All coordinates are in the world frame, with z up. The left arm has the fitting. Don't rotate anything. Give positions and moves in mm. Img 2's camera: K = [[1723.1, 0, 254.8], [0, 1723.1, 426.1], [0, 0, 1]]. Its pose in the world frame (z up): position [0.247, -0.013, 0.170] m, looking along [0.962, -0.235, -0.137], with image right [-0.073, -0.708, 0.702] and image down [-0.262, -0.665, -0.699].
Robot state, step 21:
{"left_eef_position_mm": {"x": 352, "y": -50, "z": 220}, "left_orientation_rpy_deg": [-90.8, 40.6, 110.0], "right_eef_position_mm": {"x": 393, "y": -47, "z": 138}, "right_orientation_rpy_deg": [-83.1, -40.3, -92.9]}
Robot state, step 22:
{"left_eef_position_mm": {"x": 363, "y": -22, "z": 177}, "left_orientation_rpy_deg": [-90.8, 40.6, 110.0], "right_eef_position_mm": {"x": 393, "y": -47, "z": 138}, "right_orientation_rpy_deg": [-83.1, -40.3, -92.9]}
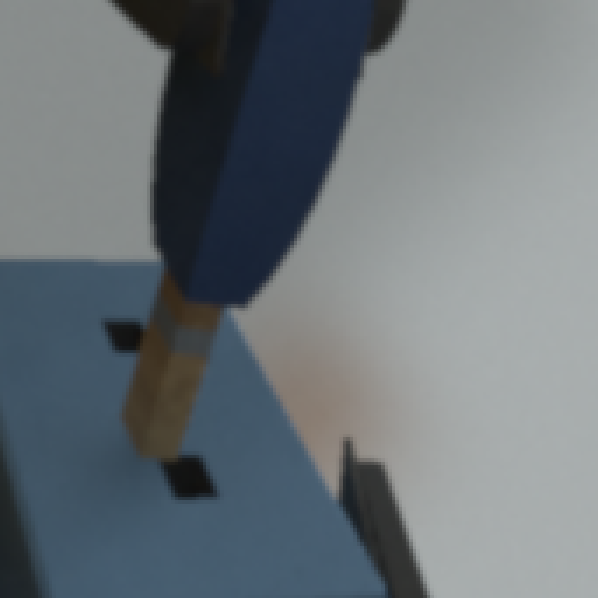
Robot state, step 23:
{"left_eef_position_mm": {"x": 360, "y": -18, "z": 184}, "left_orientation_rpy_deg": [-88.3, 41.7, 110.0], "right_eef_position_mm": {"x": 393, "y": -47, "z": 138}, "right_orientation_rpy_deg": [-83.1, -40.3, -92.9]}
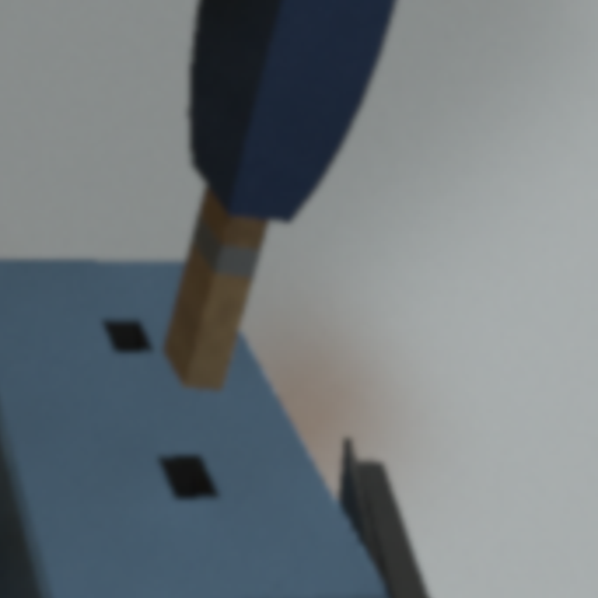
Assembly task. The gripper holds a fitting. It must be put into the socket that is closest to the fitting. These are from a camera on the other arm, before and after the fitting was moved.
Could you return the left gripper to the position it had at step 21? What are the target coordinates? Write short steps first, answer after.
Now at {"x": 360, "y": -18, "z": 184}
Move by {"x": -8, "y": -32, "z": 36}
x: 360 - 8 = 352
y: -18 - 32 = -50
z: 184 + 36 = 220
Final answer: {"x": 352, "y": -50, "z": 220}
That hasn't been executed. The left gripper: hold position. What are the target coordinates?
{"x": 360, "y": -18, "z": 184}
